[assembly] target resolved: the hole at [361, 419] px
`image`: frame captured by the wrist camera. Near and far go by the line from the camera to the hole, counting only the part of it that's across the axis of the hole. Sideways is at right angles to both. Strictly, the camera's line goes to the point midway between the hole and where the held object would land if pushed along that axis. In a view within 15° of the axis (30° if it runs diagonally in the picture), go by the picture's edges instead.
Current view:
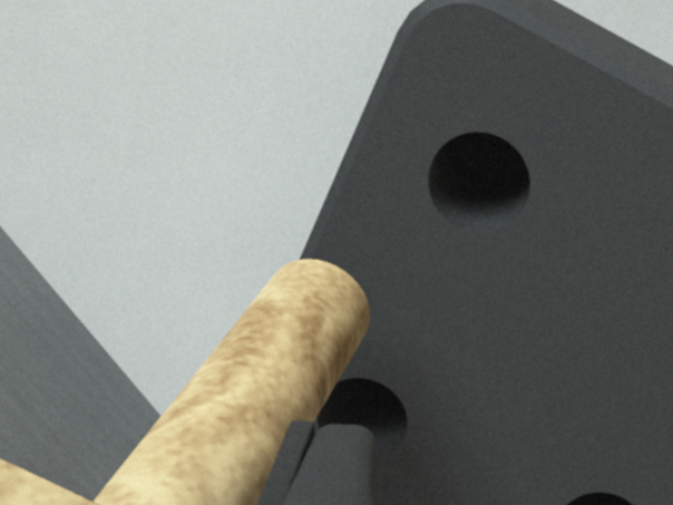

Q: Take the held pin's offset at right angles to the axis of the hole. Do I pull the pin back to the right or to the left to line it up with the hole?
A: right
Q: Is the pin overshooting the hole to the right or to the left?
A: left
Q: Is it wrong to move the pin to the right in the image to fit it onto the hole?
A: No
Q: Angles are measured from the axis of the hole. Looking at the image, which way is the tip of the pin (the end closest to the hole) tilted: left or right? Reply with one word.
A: right
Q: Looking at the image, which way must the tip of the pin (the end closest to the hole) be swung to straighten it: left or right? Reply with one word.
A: left
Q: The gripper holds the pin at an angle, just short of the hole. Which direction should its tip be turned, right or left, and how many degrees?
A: Left, 2 degrees
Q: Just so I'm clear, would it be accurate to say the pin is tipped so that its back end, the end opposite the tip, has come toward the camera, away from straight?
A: No
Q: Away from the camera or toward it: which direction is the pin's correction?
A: Away from the camera.
